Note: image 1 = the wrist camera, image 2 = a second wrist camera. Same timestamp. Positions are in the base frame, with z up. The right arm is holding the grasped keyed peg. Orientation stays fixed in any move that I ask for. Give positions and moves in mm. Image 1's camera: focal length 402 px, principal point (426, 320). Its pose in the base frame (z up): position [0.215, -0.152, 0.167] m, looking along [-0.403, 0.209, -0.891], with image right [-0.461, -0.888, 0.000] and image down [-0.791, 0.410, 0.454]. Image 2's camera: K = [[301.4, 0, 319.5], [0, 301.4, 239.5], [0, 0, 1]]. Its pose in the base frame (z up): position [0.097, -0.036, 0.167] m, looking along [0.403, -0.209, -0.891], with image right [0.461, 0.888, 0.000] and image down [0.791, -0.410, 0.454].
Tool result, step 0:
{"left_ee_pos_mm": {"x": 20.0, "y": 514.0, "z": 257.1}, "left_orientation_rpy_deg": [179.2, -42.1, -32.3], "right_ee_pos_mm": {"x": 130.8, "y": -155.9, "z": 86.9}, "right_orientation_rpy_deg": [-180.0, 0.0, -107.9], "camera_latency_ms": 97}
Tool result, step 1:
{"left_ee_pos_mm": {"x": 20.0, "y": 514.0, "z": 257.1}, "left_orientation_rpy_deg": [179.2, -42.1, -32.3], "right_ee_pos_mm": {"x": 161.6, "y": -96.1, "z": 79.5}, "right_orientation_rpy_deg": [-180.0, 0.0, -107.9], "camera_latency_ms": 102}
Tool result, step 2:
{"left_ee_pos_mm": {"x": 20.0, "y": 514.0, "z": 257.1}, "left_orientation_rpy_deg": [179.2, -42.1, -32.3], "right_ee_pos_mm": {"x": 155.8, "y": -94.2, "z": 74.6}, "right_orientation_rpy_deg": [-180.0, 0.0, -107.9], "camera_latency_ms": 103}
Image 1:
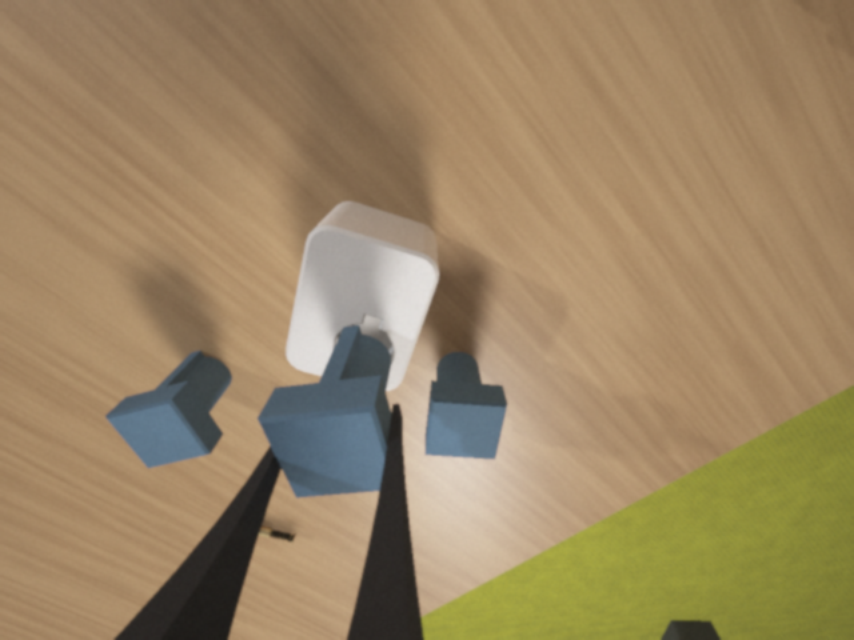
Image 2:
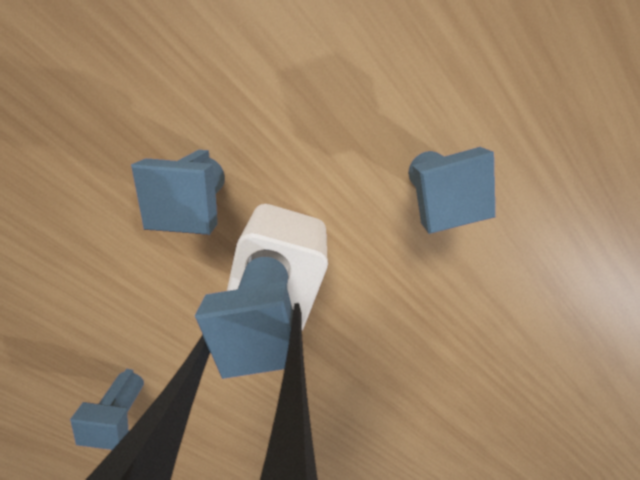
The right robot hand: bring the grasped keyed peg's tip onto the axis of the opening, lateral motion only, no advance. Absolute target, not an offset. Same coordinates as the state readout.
{"x": 155.8, "y": -94.2, "z": 74.6}
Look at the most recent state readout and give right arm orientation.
[-180.0, 0.0, -107.9]
